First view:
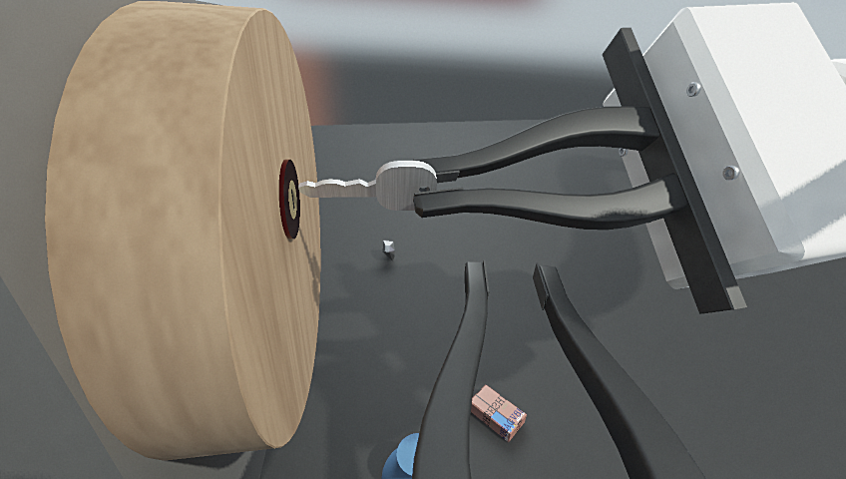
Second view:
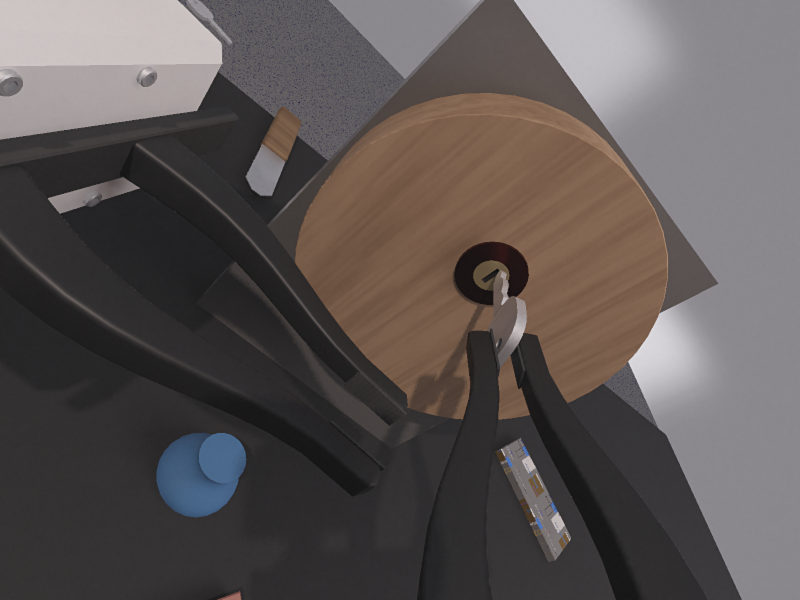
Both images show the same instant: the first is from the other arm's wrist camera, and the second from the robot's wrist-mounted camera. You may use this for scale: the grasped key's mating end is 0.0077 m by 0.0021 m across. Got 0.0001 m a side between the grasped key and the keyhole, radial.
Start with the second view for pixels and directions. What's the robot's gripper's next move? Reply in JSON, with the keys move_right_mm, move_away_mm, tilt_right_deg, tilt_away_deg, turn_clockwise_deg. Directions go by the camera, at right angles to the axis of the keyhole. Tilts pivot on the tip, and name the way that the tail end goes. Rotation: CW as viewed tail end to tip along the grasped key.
{"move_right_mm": -3.7, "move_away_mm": 2.6, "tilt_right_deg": 1, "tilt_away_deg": 3, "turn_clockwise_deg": 22}
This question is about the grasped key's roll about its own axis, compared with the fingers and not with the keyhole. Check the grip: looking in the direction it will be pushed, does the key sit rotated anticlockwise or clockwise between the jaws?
It sits rotated clockwise between the jaws.
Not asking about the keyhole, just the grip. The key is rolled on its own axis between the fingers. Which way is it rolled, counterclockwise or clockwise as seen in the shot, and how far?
Clockwise, 21°
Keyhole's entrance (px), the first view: (292, 199)
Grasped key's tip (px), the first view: (299, 187)
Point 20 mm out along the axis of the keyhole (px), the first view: (350, 199)
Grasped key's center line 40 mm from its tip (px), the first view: (412, 187)
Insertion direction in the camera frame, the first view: [-0.99, 0.03, -0.16]
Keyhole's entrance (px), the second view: (491, 275)
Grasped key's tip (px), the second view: (500, 273)
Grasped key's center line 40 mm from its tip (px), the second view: (502, 338)
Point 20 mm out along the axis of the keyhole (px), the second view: (491, 306)
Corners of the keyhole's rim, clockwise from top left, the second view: (481, 279), (497, 268), (501, 272), (484, 283)
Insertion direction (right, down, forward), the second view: [0.14, -0.58, 0.80]
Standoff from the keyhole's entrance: 2.7 mm
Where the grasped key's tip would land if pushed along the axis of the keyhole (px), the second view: (500, 269)
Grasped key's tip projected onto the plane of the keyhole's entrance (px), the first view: (291, 187)
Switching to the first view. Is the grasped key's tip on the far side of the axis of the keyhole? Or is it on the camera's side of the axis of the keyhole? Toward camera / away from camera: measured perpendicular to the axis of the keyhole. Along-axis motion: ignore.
Camera's side
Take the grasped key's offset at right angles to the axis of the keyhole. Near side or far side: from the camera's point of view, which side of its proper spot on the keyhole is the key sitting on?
Near side
